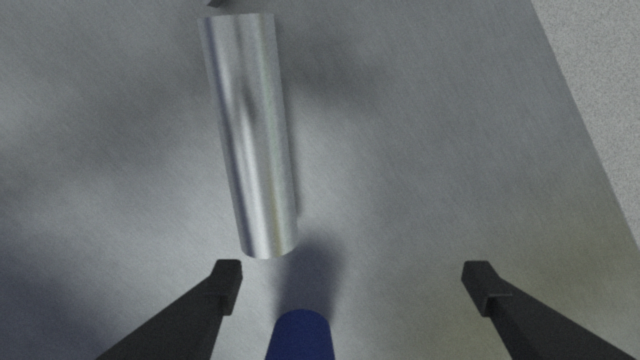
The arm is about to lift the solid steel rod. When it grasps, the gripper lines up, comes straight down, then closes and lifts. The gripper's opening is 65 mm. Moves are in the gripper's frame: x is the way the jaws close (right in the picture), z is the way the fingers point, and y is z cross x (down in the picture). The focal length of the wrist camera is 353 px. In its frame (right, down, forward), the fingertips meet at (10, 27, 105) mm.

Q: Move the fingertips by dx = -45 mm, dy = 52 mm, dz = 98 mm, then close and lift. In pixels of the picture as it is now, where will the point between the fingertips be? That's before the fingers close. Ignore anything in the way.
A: (261, 239)

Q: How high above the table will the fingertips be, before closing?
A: 45 mm

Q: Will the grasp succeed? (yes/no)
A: no

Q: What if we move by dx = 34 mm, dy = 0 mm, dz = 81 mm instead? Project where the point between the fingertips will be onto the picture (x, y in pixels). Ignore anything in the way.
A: (406, 171)

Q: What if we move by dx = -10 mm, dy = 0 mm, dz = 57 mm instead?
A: (319, 190)

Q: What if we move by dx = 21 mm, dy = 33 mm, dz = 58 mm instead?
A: (382, 251)

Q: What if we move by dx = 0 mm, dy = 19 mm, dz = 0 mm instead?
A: (349, 319)

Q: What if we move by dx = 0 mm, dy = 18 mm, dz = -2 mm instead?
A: (349, 321)

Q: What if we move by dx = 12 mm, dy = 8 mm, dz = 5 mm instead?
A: (387, 279)

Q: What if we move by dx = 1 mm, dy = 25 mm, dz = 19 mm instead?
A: (347, 292)

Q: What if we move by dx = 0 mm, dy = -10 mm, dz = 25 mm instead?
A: (347, 201)
